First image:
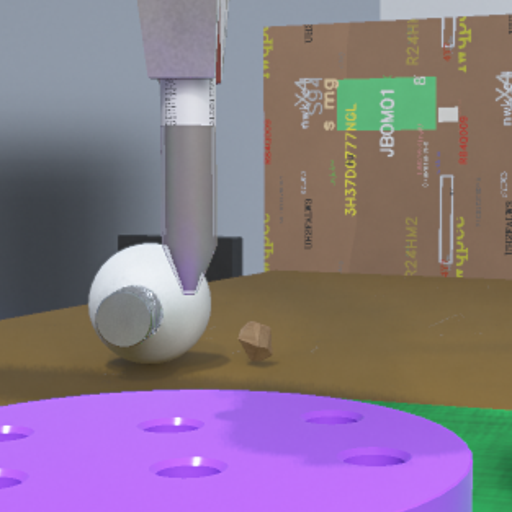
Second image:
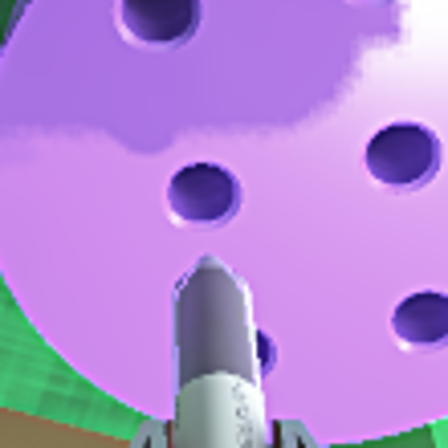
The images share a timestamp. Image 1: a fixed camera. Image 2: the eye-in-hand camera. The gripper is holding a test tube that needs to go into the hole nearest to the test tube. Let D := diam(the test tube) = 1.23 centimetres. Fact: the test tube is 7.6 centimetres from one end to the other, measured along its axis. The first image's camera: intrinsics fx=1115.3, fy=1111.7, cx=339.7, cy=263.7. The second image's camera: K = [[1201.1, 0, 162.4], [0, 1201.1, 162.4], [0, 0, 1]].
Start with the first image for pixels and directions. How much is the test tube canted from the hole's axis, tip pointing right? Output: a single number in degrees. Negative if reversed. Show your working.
Tip at [189, 294]
30 mm back along its center line: [188, 161]
If it were straight, that would be at [188, 161]
The difference has a component of 0.0 px right
At about 4.52 px/mm, that's 0.0 / 4.52 = 0.0 mm
Its rear end leans asin(0.0 / 30) = 0° that way
So: 0
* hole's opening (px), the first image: [170, 425]
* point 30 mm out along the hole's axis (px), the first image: [169, 294]
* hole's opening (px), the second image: [201, 196]
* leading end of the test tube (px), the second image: [208, 261]
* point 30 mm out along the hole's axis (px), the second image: [206, 284]
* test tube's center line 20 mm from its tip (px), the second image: [213, 333]
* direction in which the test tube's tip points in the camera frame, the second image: [0.00, -0.46, 0.89]
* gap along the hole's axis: 30.1 mm
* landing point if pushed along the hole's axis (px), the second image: [202, 175]
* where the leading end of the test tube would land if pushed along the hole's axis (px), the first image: [190, 425]
